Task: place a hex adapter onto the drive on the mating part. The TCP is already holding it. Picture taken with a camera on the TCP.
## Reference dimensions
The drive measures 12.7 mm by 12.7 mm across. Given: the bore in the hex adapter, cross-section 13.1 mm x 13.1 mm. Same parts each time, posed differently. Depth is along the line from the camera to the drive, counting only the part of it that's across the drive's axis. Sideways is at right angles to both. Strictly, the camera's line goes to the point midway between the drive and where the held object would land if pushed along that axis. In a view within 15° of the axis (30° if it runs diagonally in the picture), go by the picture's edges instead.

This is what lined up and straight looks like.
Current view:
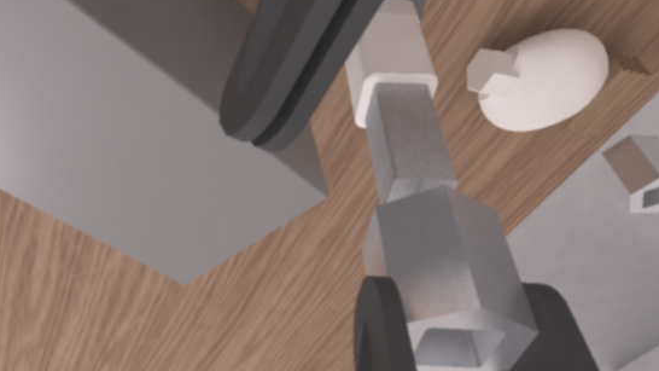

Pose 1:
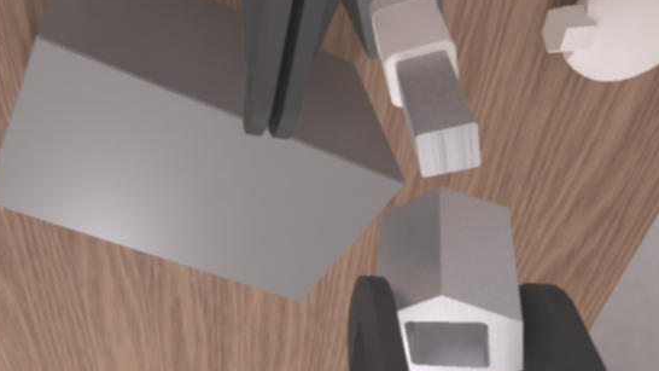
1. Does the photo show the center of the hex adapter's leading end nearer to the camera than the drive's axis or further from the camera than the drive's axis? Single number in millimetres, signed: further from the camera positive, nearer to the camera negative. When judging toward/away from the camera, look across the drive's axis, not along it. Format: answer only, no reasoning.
1

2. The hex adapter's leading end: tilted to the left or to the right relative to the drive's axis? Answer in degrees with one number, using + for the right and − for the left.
10

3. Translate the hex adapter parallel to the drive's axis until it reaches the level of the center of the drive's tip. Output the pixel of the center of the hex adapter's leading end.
(424,163)
